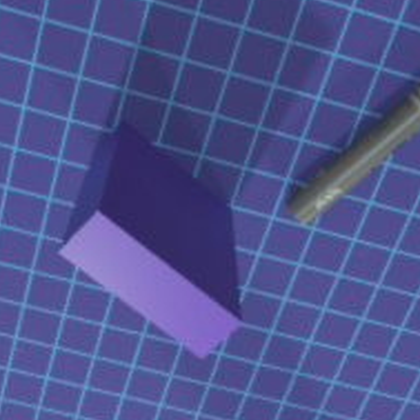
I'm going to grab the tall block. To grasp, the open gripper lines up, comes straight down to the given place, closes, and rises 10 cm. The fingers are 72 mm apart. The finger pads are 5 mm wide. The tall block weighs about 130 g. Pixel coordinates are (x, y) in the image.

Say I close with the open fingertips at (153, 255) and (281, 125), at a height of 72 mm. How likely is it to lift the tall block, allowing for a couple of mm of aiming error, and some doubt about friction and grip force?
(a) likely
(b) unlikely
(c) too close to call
b
